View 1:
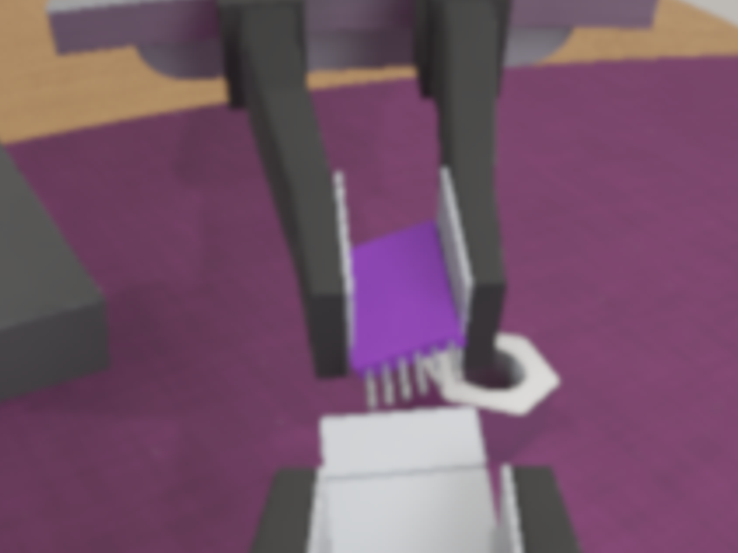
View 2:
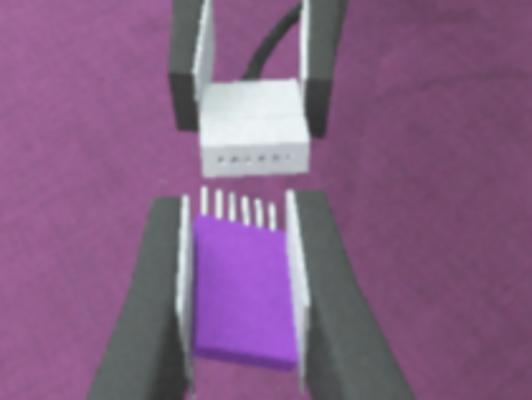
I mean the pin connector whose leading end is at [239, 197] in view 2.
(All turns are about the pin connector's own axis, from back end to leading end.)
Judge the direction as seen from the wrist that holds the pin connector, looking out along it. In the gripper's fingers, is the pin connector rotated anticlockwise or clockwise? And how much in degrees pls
Clockwise, 21.5°

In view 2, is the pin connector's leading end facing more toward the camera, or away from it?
Away

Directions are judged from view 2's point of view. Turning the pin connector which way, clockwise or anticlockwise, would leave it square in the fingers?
Anticlockwise
